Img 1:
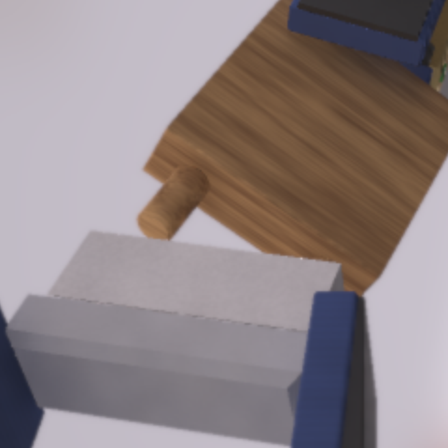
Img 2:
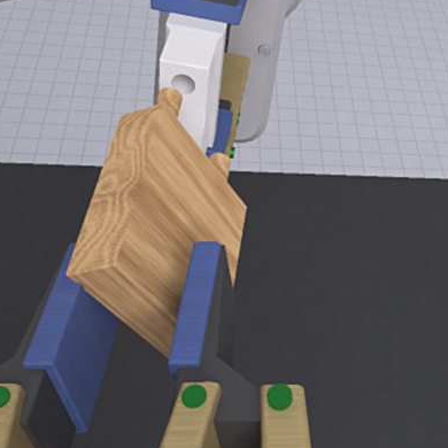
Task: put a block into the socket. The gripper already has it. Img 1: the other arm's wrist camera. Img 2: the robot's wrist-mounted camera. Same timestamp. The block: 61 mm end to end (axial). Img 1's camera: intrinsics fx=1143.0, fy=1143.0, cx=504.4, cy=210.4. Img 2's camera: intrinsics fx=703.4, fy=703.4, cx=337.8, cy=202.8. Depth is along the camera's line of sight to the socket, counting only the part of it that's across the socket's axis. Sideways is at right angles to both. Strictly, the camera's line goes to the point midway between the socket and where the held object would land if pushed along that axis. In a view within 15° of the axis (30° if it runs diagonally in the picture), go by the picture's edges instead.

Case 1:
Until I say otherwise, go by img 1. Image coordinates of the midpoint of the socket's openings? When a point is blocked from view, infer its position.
[221, 275]
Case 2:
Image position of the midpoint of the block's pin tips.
[223, 276]
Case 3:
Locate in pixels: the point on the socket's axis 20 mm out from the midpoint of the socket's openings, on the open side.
[266, 192]
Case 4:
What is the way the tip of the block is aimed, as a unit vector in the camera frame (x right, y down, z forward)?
[-0.29, 0.63, -0.72]
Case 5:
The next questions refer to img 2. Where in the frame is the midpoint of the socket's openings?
[181, 122]
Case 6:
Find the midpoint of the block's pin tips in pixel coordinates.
[196, 128]
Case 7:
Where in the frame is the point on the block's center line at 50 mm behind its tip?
[159, 279]
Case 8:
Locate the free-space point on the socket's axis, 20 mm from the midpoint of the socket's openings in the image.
[166, 168]
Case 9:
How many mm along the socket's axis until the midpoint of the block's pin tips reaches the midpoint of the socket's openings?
5 mm
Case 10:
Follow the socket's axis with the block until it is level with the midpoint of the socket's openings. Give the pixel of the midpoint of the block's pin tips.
[199, 118]
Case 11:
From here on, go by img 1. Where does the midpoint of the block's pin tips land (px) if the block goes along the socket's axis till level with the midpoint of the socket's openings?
[212, 296]
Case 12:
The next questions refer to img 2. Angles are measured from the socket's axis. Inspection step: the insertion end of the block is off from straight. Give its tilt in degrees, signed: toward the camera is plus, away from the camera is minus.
6°
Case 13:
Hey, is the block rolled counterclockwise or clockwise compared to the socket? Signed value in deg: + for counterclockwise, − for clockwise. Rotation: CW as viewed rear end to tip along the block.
34
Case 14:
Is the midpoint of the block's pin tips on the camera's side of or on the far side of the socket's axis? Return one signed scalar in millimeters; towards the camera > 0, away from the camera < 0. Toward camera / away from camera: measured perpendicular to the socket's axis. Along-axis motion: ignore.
3
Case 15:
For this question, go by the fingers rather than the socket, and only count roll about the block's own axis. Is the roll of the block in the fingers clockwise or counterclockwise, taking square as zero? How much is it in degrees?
Counterclockwise, 21°
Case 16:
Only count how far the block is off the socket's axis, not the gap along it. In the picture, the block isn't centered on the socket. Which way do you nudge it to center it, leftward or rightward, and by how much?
Leftward, 5 mm
